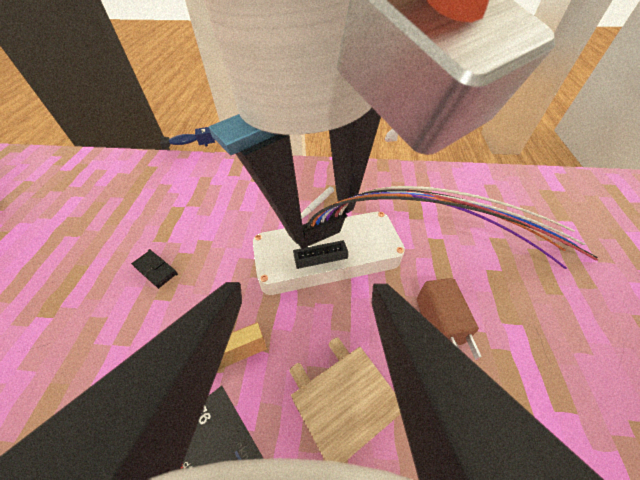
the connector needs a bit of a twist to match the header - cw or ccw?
cw
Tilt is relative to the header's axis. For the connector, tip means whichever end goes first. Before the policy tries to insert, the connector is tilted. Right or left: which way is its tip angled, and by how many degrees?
Left, 12 degrees
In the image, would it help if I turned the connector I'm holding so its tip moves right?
Yes
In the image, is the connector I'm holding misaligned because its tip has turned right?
No
